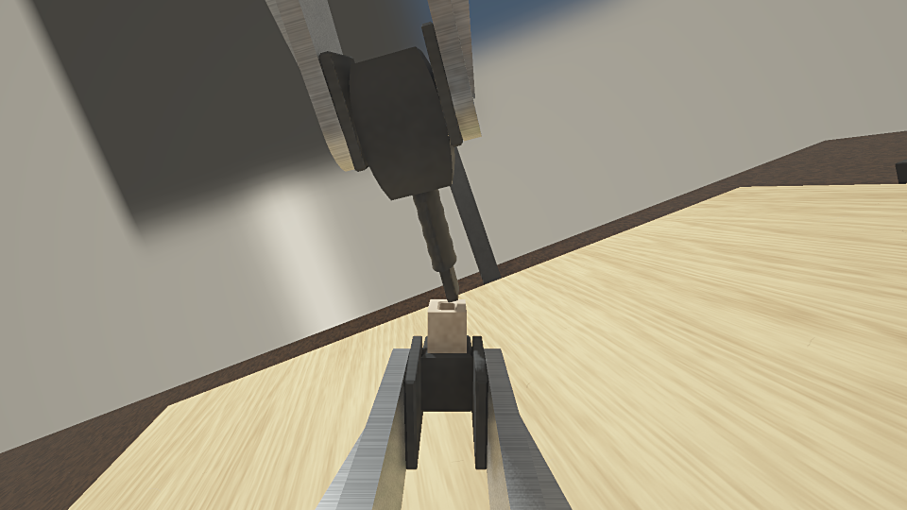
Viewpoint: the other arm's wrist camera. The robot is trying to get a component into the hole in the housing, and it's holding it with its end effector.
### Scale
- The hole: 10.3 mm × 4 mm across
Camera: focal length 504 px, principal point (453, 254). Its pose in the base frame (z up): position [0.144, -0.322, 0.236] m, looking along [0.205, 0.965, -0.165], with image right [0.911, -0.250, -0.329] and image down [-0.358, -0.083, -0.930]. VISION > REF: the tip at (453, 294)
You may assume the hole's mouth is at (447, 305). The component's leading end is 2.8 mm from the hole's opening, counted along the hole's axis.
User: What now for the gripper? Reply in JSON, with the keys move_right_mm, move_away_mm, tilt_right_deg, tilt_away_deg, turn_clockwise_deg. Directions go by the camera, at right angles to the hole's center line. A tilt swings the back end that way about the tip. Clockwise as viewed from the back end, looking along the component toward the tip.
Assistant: {"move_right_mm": -1.6, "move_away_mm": 0.4, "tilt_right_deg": 14, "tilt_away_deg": 12, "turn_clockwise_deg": -4}
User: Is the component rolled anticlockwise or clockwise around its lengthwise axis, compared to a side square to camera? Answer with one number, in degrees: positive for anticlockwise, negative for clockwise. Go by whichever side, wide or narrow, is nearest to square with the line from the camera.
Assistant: -8
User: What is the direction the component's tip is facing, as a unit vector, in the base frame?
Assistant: [-0.04, 0.15, -0.99]
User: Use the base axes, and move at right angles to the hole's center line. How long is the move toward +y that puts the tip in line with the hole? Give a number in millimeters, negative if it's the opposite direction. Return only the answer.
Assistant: 1
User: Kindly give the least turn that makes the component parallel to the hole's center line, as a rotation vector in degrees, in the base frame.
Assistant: [-7, 17, 3]
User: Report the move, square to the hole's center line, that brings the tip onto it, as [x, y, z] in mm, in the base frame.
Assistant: [-1.4, 0.8, 0.5]
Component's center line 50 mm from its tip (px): (397, 90)
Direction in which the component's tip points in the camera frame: [0.25, 0.92, 0.30]
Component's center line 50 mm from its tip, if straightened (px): (453, 88)
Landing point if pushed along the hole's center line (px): (453, 305)
